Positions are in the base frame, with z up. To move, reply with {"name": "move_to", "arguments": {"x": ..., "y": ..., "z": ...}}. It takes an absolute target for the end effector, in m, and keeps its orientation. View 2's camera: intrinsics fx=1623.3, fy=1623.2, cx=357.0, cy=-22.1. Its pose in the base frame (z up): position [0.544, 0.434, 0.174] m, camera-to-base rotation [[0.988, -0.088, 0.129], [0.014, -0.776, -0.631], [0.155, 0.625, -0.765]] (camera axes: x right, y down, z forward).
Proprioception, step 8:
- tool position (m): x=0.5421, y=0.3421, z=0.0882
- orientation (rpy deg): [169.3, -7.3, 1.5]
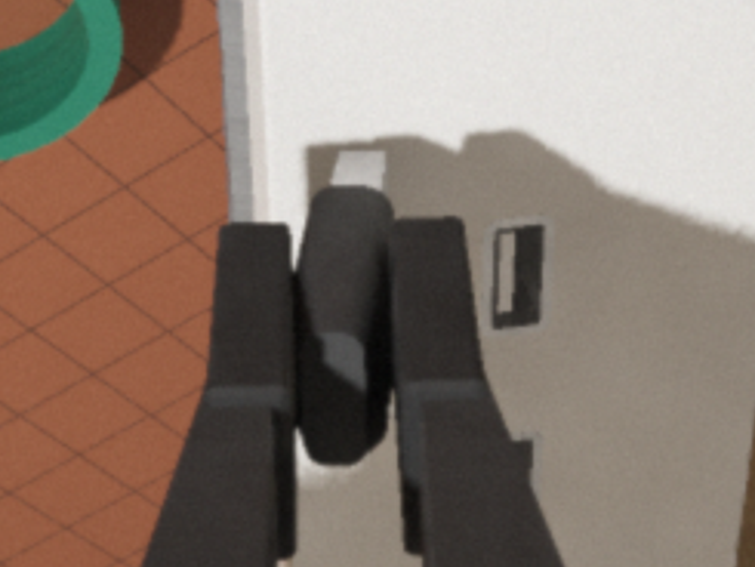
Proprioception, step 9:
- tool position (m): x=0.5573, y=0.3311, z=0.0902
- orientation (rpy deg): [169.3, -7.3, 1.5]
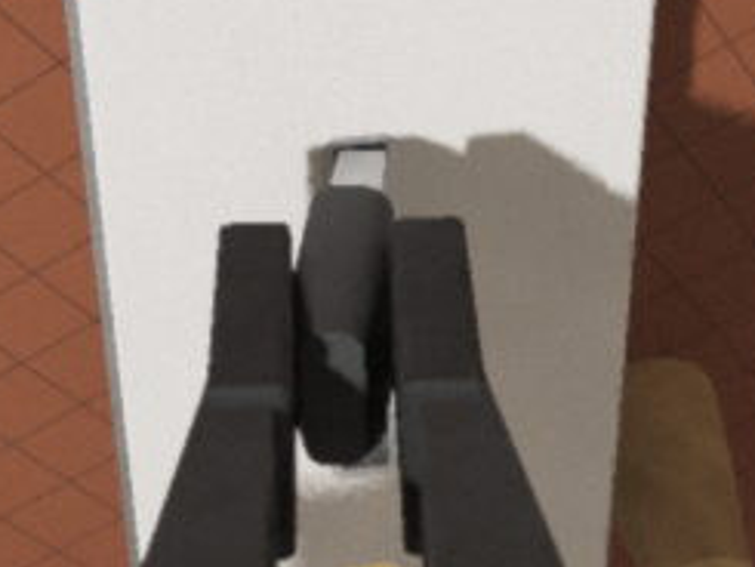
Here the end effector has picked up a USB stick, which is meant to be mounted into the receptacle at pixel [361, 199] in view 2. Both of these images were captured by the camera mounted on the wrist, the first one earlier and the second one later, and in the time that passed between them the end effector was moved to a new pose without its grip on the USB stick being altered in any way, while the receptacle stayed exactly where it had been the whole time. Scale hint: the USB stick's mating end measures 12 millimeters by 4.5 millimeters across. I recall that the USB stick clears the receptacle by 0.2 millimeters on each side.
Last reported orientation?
[169.3, -7.3, 1.5]
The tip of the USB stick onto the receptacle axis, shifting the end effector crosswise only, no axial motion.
{"name": "move_to", "arguments": {"x": 0.5573, "y": 0.3311, "z": 0.0902}}
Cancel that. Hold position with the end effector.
{"name": "move_to", "arguments": {"x": 0.5573, "y": 0.3311, "z": 0.0902}}
